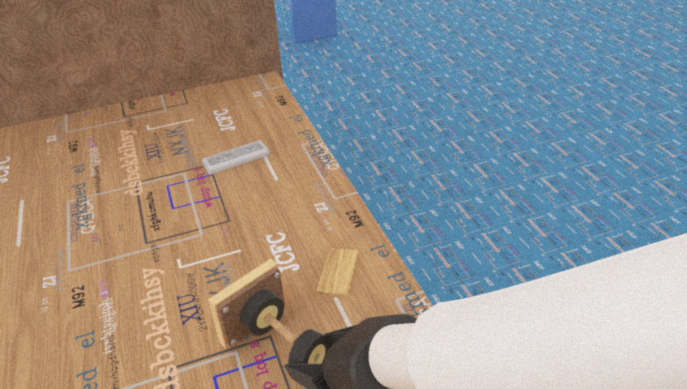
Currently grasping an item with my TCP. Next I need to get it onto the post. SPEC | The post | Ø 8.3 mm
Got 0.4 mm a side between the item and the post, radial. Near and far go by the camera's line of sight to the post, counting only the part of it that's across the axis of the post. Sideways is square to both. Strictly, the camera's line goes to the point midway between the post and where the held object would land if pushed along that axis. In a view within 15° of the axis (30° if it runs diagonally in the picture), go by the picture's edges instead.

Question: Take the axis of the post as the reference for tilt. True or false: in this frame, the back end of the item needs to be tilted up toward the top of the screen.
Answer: False
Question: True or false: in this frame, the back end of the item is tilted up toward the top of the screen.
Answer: True
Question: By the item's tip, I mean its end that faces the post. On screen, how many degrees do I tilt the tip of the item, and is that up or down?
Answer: 12.5°, up
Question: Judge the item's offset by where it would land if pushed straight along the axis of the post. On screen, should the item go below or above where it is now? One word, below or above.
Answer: above
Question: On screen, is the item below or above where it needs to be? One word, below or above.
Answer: below
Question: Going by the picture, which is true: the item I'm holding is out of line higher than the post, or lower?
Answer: lower
